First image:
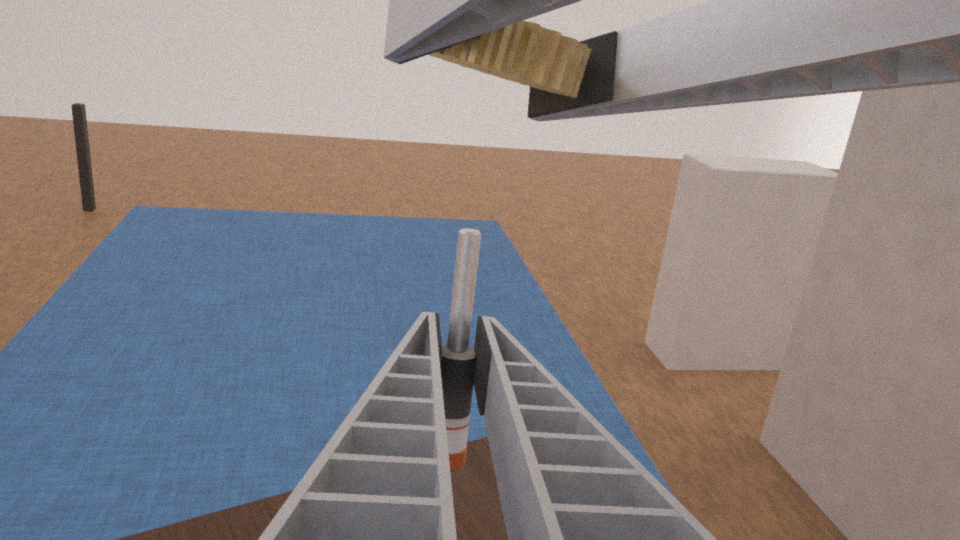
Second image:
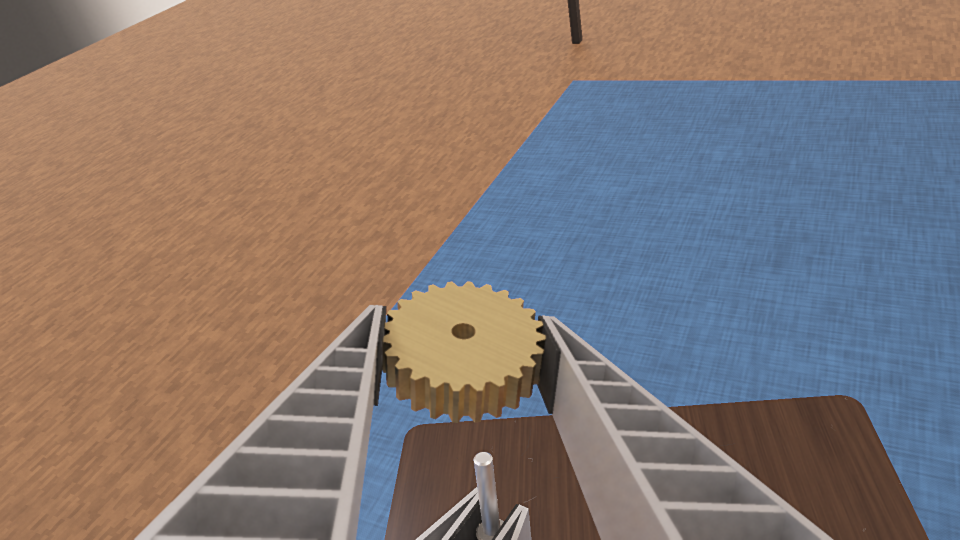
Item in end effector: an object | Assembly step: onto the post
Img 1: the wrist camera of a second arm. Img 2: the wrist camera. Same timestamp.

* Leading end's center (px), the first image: (489, 71)
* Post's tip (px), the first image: (470, 230)
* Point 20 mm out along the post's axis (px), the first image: (479, 141)
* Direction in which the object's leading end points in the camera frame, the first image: [-0.28, 0.93, 0.23]
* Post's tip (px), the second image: (482, 457)
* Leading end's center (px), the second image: (462, 362)
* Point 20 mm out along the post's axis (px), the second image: (475, 400)
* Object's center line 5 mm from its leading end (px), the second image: (462, 346)
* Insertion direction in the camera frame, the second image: [0.09, 0.86, 0.50]
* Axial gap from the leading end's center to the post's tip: 34.9 mm
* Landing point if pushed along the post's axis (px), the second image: (476, 466)
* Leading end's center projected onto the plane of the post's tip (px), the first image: (471, 233)
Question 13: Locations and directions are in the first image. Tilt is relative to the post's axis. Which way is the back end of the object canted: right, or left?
It's canted right.
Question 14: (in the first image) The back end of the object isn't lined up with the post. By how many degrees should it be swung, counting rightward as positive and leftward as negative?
-10°
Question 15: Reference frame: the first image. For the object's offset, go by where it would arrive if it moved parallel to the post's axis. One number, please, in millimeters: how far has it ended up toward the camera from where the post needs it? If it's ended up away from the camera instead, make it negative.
+3.5 mm
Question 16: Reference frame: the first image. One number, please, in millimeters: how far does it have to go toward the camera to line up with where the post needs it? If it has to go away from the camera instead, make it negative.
-3.5 mm
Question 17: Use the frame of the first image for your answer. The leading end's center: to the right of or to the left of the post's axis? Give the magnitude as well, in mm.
0.4 mm right
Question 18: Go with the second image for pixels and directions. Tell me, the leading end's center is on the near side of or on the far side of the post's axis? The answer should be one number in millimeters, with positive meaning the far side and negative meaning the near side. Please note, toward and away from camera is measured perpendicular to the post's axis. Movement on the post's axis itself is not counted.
-2.9
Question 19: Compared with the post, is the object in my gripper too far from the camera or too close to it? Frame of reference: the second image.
It's too close to the camera.
